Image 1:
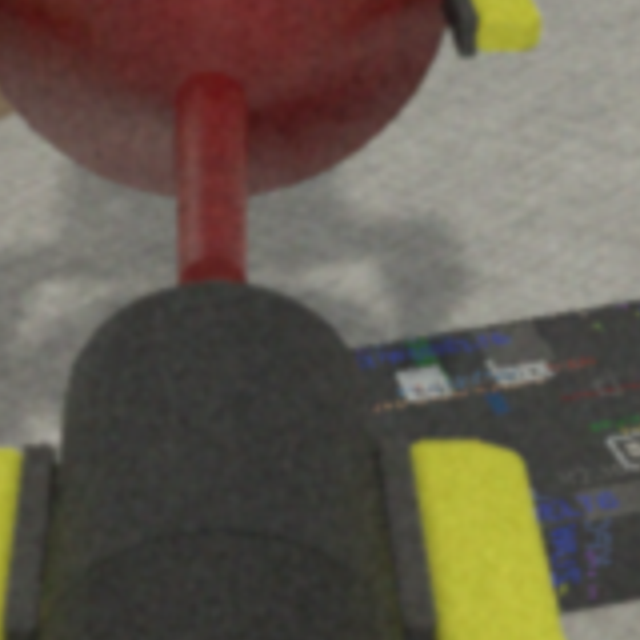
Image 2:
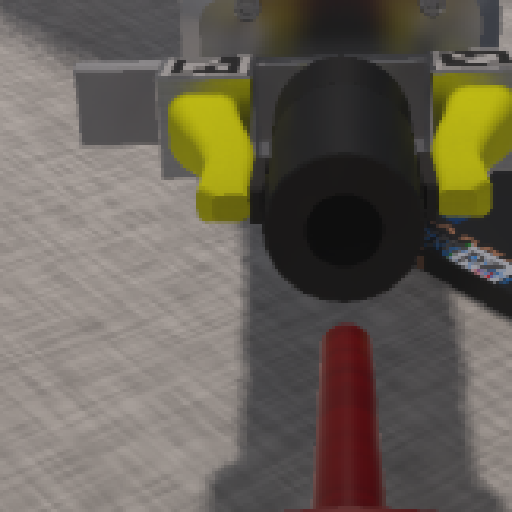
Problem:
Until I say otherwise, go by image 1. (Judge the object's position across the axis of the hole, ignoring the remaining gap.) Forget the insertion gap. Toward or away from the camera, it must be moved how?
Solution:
Toward the camera
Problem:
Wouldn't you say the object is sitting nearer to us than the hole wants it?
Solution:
No
